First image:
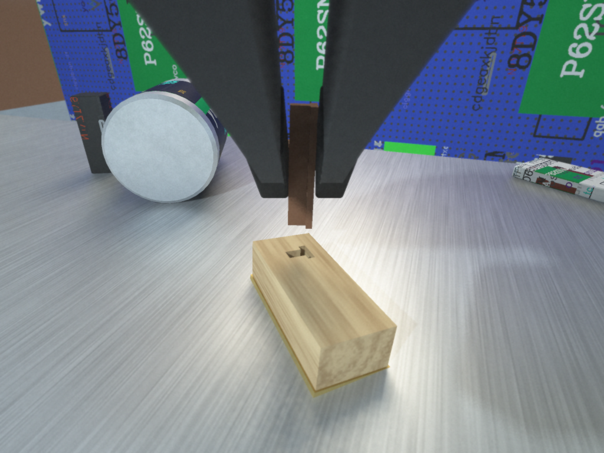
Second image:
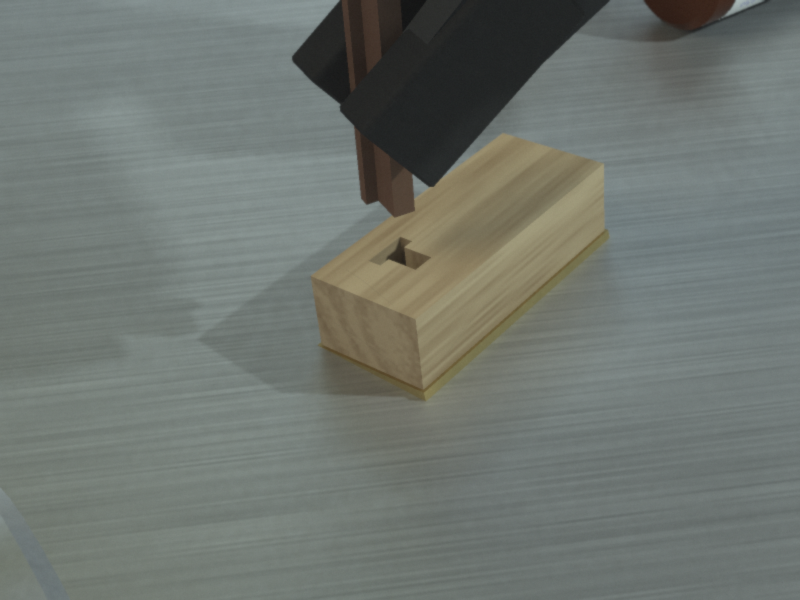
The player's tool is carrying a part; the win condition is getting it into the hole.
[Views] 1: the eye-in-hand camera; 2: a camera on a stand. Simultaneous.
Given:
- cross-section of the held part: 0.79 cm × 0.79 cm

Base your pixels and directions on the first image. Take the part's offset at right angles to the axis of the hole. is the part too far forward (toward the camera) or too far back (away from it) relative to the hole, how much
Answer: too far back, 0.9 mm
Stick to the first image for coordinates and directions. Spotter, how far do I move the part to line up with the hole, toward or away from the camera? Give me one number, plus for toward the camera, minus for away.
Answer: +0.9 mm
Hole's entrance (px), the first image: (298, 253)
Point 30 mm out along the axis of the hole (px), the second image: (385, 95)
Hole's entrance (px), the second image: (403, 256)
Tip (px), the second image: (393, 202)
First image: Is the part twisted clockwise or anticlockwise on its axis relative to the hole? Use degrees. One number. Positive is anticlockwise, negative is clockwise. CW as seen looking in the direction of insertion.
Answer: -24
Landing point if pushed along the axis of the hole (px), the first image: (297, 251)
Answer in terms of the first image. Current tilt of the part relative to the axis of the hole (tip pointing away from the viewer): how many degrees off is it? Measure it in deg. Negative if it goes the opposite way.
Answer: 1
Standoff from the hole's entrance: 11.0 mm
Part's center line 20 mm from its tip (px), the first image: (301, 164)
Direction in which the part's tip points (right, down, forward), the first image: [-0.03, 0.89, 0.46]
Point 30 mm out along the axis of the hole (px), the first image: (304, 168)
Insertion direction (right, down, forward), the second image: [0.09, 0.80, 0.59]
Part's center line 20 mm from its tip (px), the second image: (384, 93)
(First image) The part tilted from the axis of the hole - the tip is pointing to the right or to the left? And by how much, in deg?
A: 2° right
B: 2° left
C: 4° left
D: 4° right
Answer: A
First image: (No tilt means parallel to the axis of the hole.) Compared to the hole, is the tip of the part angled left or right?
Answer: Right.
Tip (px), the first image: (299, 223)
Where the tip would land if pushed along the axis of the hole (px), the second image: (400, 258)
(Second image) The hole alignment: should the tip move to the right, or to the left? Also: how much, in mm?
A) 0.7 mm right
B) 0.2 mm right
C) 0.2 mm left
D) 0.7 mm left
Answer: A
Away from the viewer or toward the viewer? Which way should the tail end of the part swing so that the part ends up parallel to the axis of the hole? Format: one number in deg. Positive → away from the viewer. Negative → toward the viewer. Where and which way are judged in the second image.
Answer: 1
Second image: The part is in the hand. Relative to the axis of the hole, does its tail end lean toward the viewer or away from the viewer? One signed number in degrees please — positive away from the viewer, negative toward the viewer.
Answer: -1
